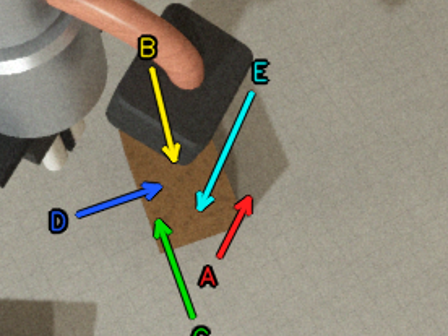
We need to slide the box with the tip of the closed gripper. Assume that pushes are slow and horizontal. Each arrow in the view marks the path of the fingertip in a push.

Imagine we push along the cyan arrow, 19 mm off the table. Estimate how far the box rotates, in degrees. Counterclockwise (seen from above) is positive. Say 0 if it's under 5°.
-34
